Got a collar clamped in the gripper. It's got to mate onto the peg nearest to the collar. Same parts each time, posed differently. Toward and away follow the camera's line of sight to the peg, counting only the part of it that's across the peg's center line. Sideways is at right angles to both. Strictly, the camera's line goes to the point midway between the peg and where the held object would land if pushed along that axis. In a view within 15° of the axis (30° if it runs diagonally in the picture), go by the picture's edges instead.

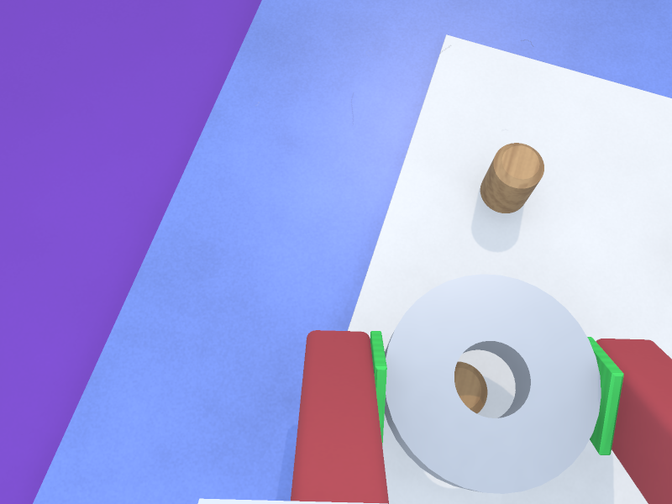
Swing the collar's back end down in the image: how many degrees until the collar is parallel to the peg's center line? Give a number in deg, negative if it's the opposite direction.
-3

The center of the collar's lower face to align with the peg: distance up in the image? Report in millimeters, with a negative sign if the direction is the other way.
0

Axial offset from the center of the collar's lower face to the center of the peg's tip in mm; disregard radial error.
Hard to tell from nearly end-on: about 0 to 13 mm. A look from the side would settle it.

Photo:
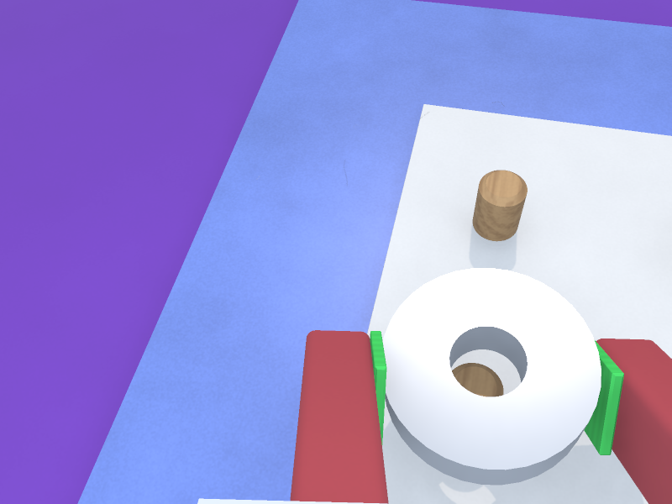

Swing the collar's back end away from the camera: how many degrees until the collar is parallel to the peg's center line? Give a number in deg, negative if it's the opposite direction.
3
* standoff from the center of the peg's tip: 2 mm

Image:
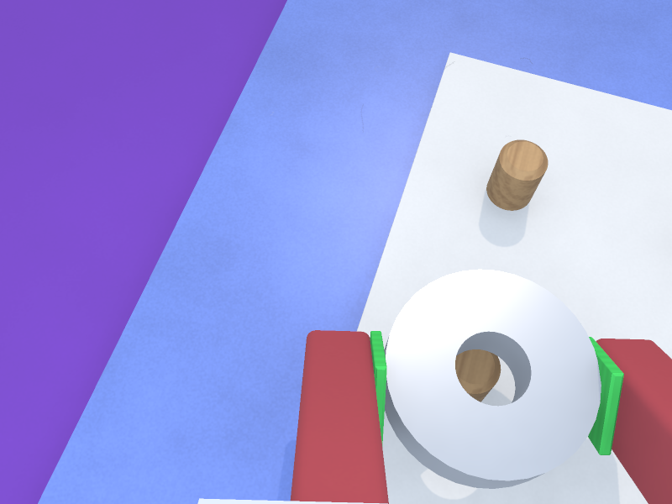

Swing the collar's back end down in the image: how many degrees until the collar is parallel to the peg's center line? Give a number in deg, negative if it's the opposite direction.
0

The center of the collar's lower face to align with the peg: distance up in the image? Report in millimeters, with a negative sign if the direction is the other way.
5
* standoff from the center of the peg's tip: 2 mm

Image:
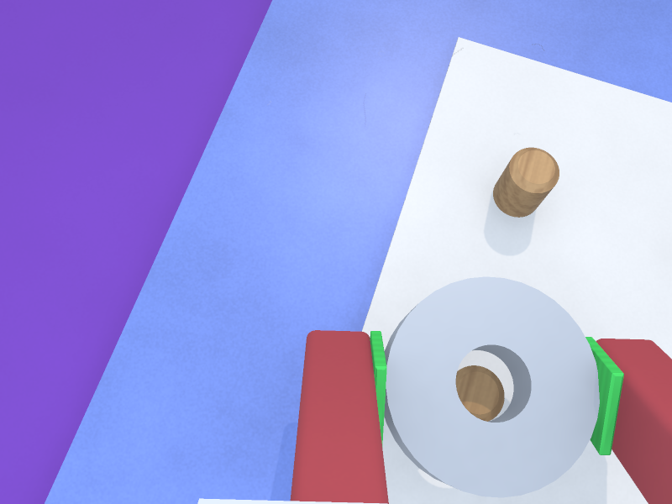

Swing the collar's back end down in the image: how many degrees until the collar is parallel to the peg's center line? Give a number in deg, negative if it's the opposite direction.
-6

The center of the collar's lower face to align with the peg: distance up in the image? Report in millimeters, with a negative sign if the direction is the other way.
-1
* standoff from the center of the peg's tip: 2 mm

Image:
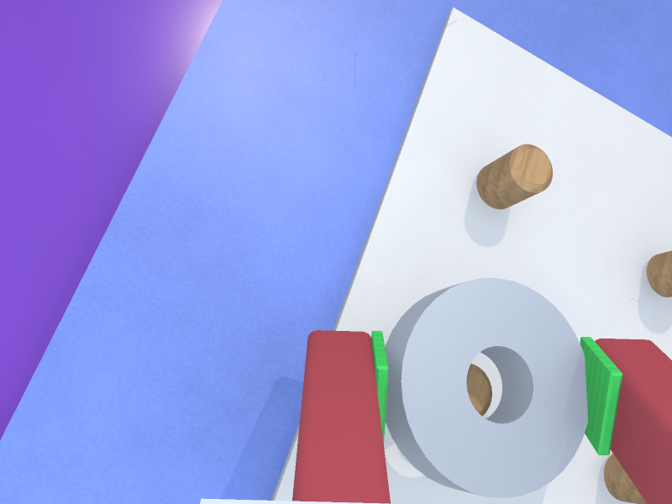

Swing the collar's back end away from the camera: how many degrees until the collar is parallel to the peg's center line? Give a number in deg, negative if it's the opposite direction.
1

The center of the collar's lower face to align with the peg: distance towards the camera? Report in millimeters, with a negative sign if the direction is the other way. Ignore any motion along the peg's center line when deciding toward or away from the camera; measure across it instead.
-1
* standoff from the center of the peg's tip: 2 mm

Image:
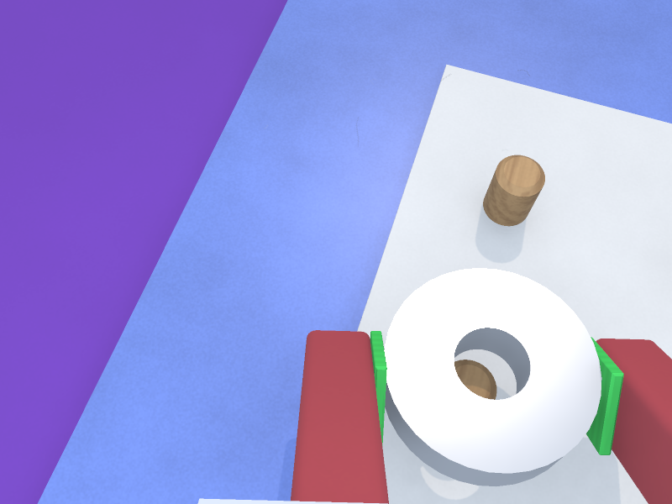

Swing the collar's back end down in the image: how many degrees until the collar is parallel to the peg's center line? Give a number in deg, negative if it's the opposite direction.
4

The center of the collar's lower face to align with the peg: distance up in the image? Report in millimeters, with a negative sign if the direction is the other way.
0
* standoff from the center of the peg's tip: 2 mm

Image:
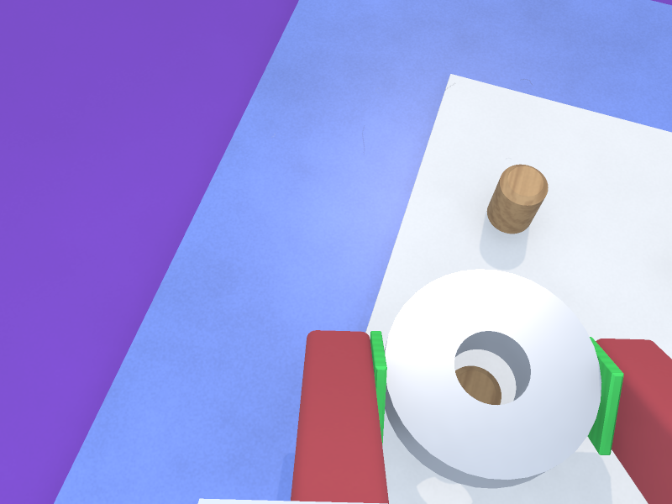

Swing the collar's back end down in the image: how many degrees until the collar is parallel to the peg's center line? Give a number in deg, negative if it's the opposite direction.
0

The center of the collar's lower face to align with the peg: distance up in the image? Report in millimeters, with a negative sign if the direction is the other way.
0
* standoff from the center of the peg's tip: 6 mm

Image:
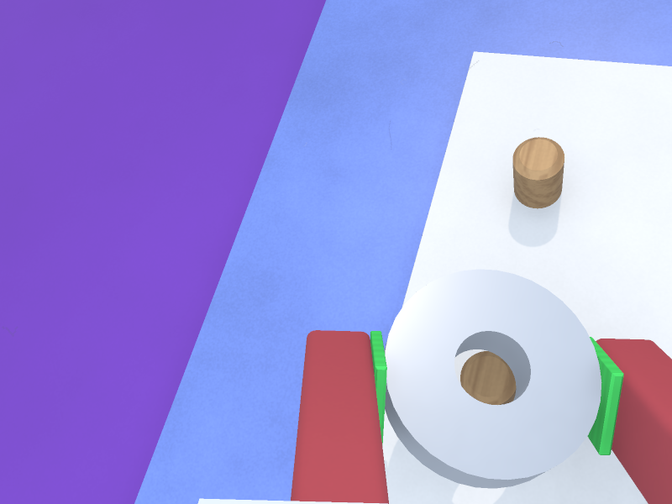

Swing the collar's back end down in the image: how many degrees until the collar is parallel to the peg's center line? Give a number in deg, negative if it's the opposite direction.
2

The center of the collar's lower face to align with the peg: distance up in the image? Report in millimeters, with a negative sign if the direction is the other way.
3

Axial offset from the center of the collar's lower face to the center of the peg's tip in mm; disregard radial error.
Hard to tell from nearly end-on: about 0 to 17 mm. A look from the side would settle it.
